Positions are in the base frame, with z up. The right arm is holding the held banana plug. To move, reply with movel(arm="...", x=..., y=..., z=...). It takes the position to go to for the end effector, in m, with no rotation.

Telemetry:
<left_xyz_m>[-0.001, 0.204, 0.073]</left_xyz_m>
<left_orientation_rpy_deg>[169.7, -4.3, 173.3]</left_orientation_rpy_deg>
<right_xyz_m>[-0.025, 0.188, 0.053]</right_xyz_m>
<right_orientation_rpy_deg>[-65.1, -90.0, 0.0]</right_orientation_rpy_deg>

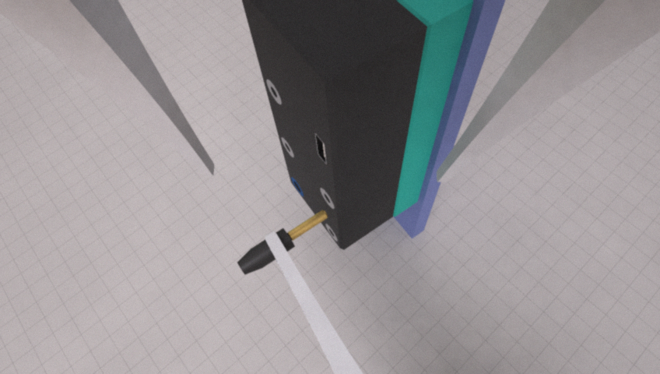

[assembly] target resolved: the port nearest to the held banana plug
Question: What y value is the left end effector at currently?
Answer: 0.204
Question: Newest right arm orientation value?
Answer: [-65.1, -90.0, 0.0]
